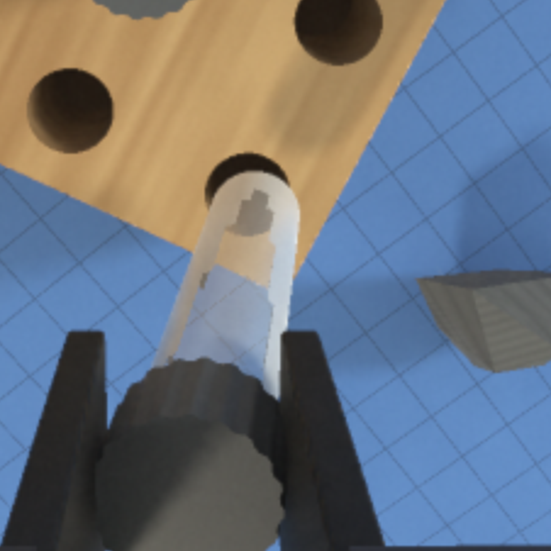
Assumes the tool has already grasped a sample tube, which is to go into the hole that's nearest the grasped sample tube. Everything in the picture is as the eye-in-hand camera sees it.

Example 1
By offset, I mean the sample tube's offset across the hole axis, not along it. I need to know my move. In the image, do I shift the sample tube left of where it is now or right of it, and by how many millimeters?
Left of it, 1 mm
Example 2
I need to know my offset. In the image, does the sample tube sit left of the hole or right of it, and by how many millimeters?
Right of it, 1 mm
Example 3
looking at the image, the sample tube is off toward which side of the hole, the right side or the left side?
the right side
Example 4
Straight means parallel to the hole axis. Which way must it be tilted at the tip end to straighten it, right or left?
left
